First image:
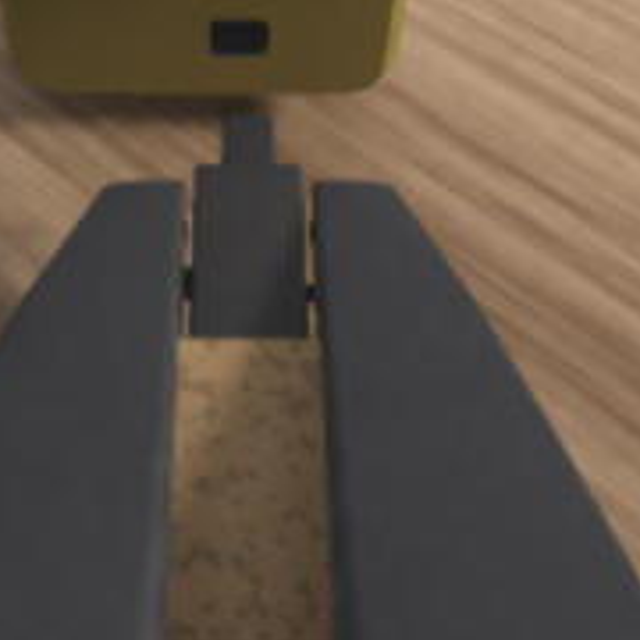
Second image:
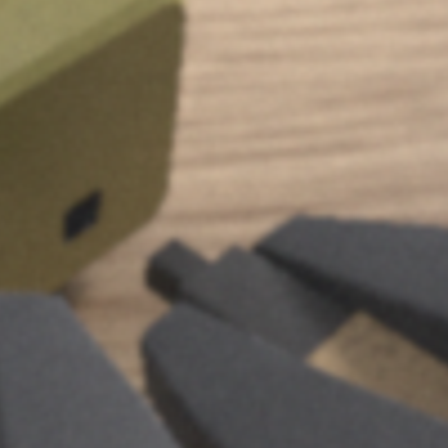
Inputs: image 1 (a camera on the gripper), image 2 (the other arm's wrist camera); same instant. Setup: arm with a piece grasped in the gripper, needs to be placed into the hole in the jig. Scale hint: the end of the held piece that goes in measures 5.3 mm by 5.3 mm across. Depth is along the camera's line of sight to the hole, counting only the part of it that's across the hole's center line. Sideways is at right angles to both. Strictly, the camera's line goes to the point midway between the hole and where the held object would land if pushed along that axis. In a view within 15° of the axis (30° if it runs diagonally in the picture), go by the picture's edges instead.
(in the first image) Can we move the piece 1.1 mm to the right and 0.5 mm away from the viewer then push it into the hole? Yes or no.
No. That move goes the wrong way. Swing the piece's rear end 4 deg away from the viewer, pivoting on its tip. Move the piece 1.1 mm to the left and 0.5 mm away from the viewer. Then guide it straight in.
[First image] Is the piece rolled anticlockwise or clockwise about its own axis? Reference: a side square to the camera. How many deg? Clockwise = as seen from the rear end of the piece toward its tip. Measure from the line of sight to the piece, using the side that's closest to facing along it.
Hard to tell from this view: somewhere between 11 deg clockwise and 17 deg anticlockwise. A closer look or another angle would help.
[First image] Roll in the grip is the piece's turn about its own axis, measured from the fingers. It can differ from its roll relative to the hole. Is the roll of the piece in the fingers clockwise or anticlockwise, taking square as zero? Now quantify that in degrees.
Hard to tell from this view: probably between 24 deg clockwise and 4 deg anticlockwise. A closer look or another angle would help.
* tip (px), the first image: [248, 130]
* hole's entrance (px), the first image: [238, 38]
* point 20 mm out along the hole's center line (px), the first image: [237, 212]
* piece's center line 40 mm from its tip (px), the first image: [248, 578]
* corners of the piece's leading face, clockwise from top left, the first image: [221, 114], [276, 114], [275, 146], [222, 146]
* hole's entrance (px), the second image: [82, 216]
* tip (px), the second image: [159, 261]
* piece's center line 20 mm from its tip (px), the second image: [293, 353]
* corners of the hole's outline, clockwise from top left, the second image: [65, 211], [102, 186], [99, 221], [63, 246]
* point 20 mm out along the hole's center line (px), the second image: [206, 310]
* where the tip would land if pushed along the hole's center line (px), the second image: [89, 209]
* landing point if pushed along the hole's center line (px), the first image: [248, 35]
